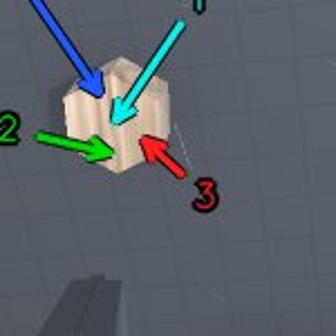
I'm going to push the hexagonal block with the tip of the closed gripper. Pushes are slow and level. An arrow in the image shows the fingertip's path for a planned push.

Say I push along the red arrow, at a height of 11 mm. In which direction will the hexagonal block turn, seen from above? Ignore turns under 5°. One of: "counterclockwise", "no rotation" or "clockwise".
no rotation
